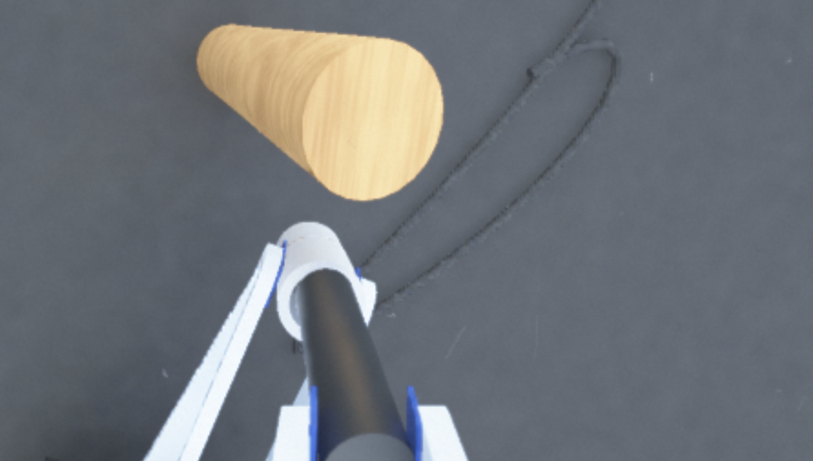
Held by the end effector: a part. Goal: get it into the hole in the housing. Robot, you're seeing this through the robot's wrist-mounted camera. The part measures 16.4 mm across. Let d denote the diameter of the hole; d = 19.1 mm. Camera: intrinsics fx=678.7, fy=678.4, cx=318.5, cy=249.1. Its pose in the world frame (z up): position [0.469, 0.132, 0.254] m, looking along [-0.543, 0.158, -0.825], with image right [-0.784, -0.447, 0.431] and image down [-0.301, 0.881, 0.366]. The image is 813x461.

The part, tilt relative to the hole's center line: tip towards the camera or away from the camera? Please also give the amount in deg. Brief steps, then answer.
If it were straight, the part would be seen about 17° from end-on
It's seen about 24° from end-on
Its rear end leans 24 - 17 = 7° away from the camera, so its tip points towards the camera
Final answer: towards, 7 deg

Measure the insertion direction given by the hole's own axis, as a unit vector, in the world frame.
[-0.41, 0.00, -0.91]

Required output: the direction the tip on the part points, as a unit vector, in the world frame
[-0.34, -0.10, -0.93]

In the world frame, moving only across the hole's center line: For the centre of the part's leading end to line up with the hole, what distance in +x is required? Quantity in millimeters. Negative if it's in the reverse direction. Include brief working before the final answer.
Move right ≈ -1.5 mm, along [-0.68, -0.67, 0.30]
Move away from the camera ≈ 4.3 mm, along [-0.61, 0.74, 0.27]
x: -1.5 × -0.68 + 4.3 × -0.61 = -1.6 mm
Final answer: -1.6

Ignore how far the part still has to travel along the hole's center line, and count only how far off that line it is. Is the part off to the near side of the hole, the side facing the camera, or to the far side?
near

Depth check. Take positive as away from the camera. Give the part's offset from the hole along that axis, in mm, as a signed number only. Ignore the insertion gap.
-4.3

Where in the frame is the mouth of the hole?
x=321, y=303

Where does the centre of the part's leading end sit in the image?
x=324, y=295

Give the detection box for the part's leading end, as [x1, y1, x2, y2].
[295, 268, 354, 322]

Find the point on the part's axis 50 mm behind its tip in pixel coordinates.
x=348, y=389

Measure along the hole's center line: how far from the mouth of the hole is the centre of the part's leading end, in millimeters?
7.5 mm

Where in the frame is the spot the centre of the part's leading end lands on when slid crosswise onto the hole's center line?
x=323, y=311

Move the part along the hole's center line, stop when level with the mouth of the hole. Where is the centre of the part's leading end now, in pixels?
x=322, y=288

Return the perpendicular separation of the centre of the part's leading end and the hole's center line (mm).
4.6 mm
